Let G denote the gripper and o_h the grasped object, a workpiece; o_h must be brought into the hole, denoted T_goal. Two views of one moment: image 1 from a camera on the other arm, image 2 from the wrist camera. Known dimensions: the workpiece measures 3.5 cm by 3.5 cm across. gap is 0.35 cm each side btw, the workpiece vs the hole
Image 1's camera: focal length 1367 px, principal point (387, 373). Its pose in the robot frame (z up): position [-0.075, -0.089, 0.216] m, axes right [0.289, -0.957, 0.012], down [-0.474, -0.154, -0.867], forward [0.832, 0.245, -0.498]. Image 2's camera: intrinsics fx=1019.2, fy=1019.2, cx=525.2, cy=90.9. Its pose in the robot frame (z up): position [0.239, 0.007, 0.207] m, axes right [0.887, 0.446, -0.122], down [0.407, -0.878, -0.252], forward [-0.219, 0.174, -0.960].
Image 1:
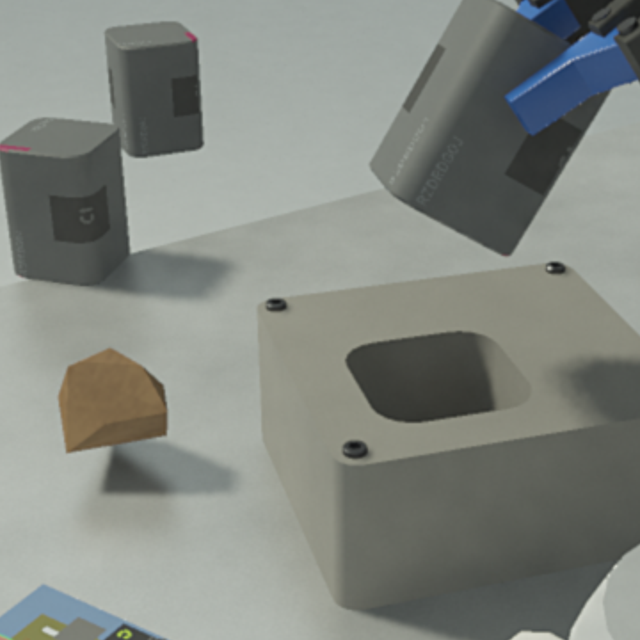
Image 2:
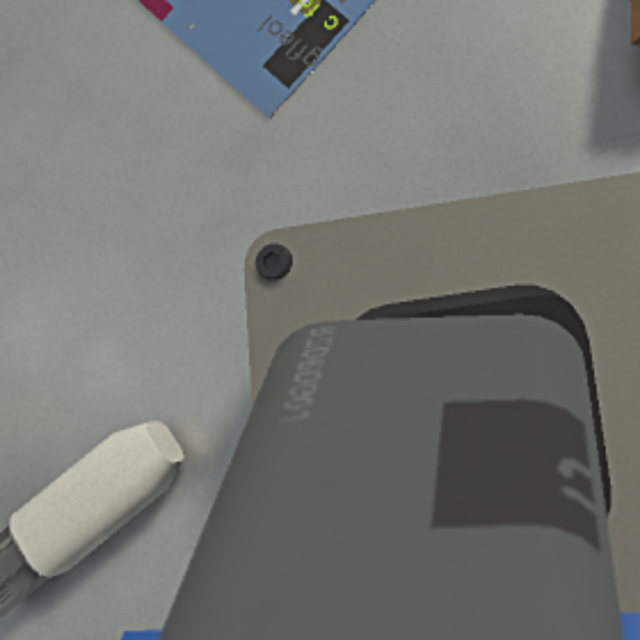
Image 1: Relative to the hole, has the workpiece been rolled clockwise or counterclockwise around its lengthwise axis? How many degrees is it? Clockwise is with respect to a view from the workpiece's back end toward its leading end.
clockwise, 8°
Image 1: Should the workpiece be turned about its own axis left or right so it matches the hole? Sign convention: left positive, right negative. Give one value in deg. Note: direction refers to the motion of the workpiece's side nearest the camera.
-8
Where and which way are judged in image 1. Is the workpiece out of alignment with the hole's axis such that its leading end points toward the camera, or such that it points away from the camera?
toward
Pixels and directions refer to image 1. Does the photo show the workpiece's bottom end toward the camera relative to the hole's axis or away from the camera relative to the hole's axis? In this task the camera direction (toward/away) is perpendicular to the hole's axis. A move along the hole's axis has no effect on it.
away
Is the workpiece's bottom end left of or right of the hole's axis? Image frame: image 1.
left
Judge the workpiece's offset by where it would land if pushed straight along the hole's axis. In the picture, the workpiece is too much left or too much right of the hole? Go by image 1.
Too much left
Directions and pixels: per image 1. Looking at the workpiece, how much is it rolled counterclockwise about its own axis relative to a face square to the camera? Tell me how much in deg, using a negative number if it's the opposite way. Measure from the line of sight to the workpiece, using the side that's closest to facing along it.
20
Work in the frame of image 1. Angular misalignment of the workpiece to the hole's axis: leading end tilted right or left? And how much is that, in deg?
left, 28°
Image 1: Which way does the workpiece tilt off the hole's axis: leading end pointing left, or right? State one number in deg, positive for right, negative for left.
-28
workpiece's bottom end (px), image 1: (437, 211)
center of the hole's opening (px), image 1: (437, 374)
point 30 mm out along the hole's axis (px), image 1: (440, 267)
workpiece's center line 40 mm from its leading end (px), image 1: (523, 64)
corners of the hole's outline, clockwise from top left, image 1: (335, 347), (484, 326), (545, 403), (383, 429)
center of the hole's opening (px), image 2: (466, 430)
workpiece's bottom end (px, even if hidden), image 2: (433, 451)
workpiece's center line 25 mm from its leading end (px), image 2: (415, 622)
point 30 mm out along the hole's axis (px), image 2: (425, 445)
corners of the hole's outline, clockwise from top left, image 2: (325, 313), (579, 275), (621, 558), (348, 592)
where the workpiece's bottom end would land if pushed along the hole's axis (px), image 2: (491, 427)
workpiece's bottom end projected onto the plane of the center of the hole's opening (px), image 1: (432, 367)
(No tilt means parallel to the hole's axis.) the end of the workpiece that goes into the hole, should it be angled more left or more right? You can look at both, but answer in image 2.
right
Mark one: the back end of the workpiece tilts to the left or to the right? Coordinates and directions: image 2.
right
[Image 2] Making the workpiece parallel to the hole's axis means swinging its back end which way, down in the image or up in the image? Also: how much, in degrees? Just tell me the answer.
up, 31°
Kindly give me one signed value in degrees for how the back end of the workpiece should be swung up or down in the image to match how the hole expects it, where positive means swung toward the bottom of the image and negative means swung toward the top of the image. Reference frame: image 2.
-31°
